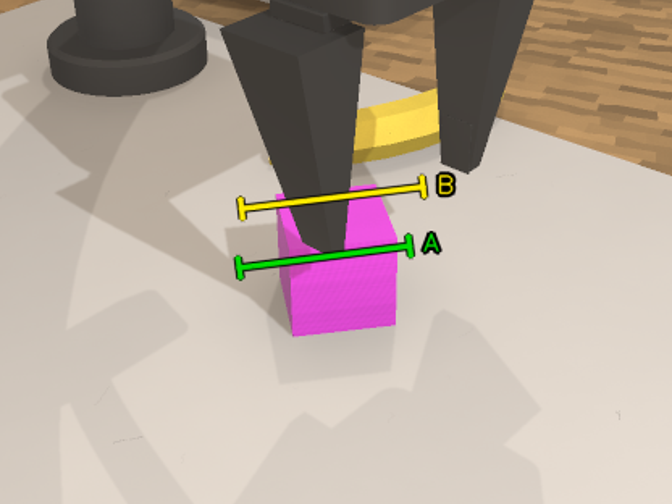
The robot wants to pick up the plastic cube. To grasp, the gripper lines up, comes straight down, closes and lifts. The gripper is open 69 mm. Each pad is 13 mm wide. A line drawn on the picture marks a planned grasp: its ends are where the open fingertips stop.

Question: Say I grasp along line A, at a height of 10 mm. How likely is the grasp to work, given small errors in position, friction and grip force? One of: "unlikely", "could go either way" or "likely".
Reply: likely
